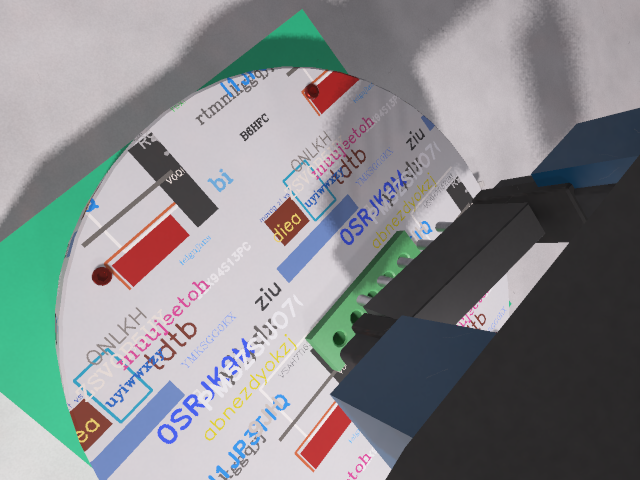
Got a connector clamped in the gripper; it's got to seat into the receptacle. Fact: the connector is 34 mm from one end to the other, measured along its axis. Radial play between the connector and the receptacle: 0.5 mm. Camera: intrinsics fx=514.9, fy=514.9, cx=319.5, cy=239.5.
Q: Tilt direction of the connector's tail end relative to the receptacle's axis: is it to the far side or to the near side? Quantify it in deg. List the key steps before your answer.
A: If it were straight, the connector would be seen about 38° from end-on
It's seen about 31° from end-on
Its tail end leans 38 - 31 = 7° to the near side, so its leading end points to the far side
=> 7° to the near side
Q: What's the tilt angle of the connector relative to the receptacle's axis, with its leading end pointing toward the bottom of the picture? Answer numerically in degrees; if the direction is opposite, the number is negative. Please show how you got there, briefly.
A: Leading end at (401, 262)
30 mm back along its center line: (469, 273)
If it were straight, that would be at (482, 260)
The difference has a component of 13.5 px toward the bottom of the picture
At about 4.35 px/mm, that's 13.5 / 4.35 = 3.1 mm
Its tail end leans asin(3.1 / 30) = 6° that way, so its leading end points toward the top of the picture
=> -6
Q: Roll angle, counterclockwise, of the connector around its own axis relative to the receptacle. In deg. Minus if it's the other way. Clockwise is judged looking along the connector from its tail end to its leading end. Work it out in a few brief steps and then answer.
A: Across its leading end, its midline runs from (357, 303) to (443, 223)
Matched to the receptacle, that would run from (359, 306) to (441, 221)
So it's rolled about 3° clockwise
=> -3
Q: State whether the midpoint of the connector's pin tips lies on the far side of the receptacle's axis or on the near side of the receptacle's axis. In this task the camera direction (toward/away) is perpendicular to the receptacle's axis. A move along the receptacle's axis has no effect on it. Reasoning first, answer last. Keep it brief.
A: Leading end at (401, 262), receptacle at (373, 297)
Gap along the axis ≈ 9.5 mm
Pushed straight in, it lands at (382, 262)
Its miss has a component of 7.9 px to the far side
Scale that way ≈ 2.77 px/mm
Offset = 7.9 / 2.77 = 2.9 mm
=> far side
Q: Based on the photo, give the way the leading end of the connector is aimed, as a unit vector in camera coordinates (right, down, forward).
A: [-0.37, -0.04, 0.93]
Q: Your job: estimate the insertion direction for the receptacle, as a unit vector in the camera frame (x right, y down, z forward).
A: [-0.48, 0.05, 0.87]
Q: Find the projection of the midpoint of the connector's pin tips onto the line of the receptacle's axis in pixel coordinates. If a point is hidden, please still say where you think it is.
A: (393, 299)
